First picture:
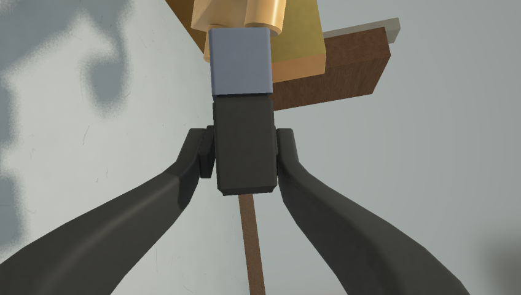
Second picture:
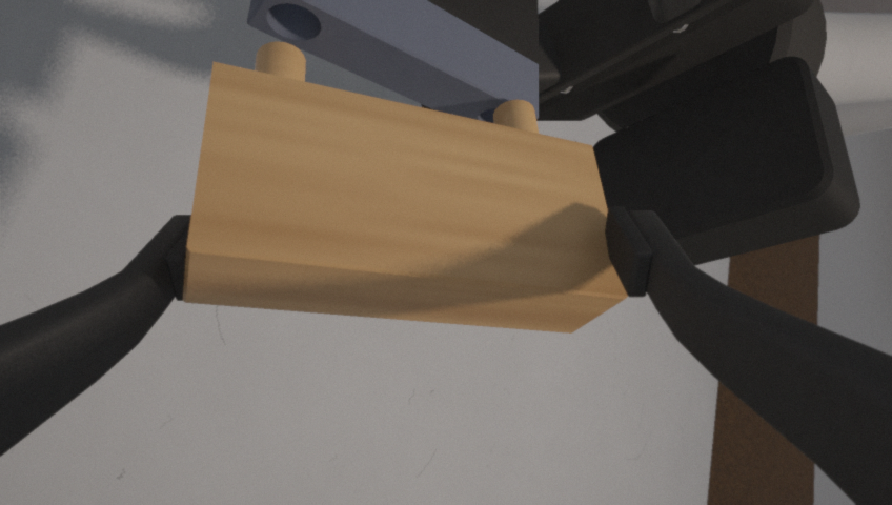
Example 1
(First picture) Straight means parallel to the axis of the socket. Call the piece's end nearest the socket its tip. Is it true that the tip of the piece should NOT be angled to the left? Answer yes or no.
yes
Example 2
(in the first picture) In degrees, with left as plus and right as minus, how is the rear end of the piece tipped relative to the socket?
-11.2°
